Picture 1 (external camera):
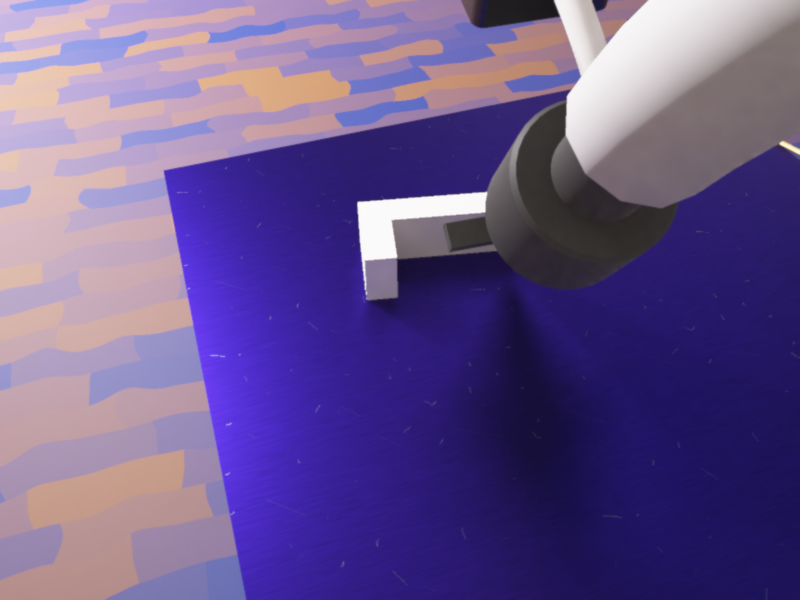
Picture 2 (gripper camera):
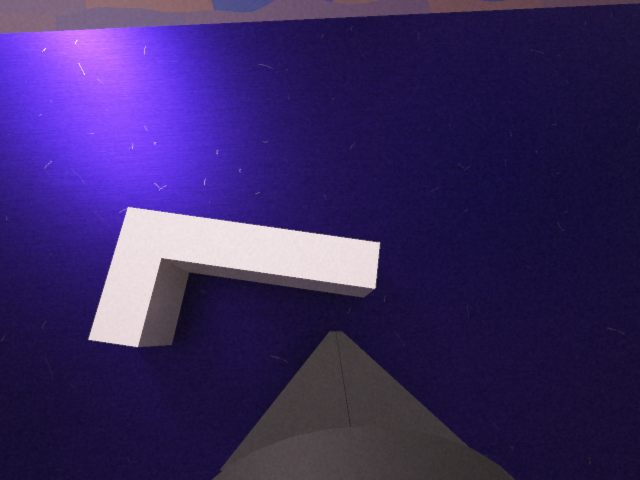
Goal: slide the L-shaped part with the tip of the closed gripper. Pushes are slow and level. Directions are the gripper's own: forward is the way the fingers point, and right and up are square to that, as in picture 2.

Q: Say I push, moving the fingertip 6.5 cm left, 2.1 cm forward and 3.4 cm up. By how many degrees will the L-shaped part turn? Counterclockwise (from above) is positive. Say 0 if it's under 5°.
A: 0

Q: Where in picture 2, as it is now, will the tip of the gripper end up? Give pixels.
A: (198, 260)
